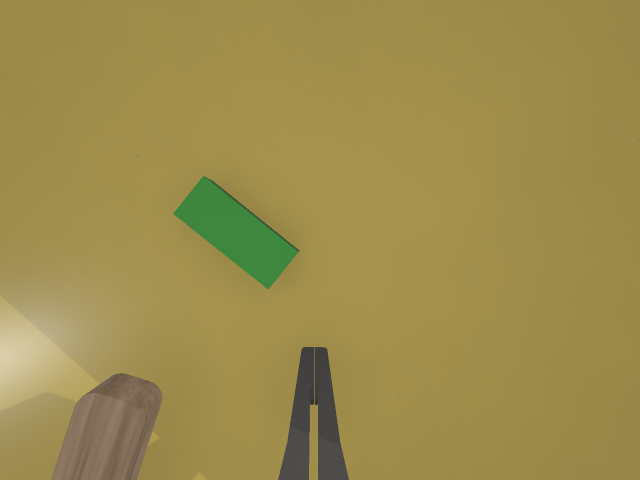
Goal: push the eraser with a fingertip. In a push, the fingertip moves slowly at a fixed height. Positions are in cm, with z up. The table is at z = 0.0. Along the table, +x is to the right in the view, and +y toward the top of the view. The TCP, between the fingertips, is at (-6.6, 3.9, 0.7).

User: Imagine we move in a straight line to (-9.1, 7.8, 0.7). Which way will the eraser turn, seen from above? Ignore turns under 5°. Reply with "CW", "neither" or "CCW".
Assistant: neither

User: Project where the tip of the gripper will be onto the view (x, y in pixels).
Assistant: (259, 263)

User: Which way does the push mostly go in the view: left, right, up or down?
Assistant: up

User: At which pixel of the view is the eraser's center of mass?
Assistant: (239, 233)

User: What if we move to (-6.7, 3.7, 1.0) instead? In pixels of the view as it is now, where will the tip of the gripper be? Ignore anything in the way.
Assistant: (312, 357)

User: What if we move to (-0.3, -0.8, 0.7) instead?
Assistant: (450, 448)

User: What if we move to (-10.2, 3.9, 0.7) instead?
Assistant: (234, 350)

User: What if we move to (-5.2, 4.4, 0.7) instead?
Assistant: (345, 338)
